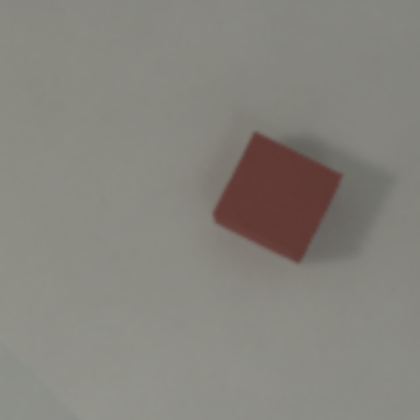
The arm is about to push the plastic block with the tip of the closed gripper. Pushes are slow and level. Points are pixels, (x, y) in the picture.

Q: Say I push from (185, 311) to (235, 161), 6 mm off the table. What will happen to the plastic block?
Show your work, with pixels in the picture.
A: In the picture, it goes mostly up.
The center of mass is at (277, 199).
The push's line passes left of the center of mass.
Pushing up, left of the center of mass, turns it clockwise.
Answer: It slides, and turns clockwise by about 65° (seen from above).
